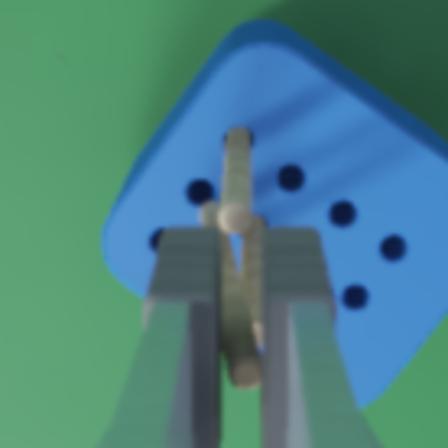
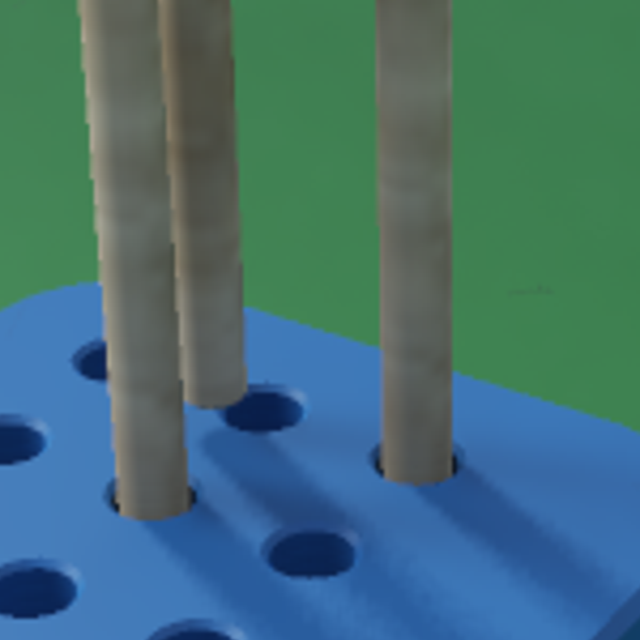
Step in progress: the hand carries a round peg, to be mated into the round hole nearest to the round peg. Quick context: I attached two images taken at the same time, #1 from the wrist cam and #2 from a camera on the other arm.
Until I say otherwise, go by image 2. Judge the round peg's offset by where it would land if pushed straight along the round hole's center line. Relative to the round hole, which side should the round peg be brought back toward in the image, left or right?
Right
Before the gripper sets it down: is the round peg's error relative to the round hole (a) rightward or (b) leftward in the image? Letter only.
b
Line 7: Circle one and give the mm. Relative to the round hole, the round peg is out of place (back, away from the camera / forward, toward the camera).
Forward, toward the camera, 2 mm
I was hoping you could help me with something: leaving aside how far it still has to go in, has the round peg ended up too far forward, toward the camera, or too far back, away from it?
forward
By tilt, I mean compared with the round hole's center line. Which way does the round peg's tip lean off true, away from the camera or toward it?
Away
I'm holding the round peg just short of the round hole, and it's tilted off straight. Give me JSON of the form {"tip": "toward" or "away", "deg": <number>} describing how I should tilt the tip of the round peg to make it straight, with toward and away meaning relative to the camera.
{"tip": "toward", "deg": 5}
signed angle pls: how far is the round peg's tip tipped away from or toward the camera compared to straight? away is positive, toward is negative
+5°
